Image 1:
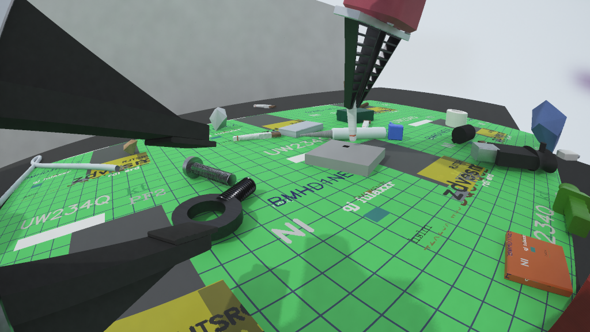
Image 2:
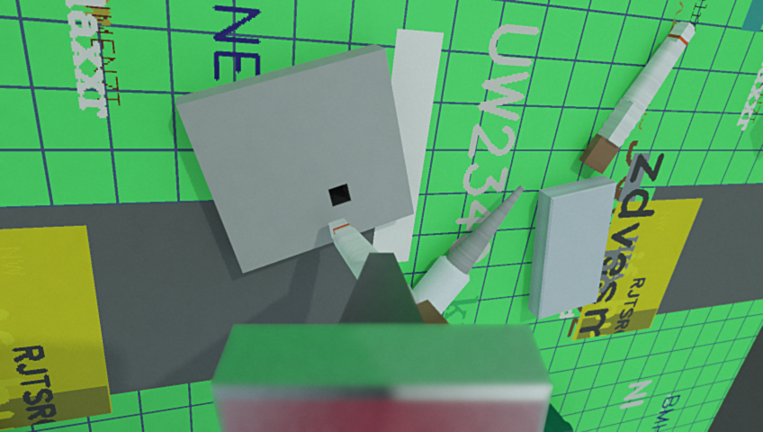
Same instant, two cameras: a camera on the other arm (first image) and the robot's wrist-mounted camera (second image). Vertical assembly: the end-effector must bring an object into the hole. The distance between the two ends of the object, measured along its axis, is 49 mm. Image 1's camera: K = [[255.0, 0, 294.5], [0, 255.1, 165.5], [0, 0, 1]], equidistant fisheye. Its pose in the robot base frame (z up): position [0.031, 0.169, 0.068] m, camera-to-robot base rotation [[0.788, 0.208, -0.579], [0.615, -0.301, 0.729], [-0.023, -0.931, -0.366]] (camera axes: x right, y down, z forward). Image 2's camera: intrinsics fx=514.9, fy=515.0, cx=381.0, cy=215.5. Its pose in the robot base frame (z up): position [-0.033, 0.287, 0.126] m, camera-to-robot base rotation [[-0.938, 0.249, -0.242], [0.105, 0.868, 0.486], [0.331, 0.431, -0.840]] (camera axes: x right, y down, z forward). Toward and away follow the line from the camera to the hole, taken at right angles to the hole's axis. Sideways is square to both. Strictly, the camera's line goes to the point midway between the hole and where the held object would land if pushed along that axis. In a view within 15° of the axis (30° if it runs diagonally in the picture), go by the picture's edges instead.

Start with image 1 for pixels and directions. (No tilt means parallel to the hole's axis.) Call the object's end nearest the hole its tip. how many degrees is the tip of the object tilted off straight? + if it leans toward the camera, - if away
+4°
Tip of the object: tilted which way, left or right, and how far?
5° to the right
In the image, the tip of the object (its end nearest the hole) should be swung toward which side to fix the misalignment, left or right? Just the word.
left
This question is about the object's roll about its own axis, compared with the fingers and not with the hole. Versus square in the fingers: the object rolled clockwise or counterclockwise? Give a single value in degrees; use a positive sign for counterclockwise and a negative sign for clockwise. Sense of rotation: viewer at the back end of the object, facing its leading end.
8
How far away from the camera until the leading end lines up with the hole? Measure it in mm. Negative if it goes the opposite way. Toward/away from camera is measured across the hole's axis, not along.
-5
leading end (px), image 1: (353, 141)
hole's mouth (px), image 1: (346, 146)
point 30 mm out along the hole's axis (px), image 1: (347, 109)
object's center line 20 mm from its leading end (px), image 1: (352, 116)
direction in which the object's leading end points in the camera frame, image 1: [0.09, 0.95, 0.29]
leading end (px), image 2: (335, 225)
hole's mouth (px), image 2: (339, 195)
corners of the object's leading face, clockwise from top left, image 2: (329, 222), (340, 218), (342, 228), (331, 231)
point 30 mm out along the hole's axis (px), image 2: (377, 251)
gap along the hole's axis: 3 mm
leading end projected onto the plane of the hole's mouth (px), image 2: (332, 219)
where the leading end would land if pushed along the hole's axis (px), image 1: (352, 145)
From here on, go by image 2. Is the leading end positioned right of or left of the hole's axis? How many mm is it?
left, 5 mm
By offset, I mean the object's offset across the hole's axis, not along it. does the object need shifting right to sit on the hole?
yes
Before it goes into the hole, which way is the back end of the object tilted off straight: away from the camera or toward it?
The back end is tilted 3° away from the camera.
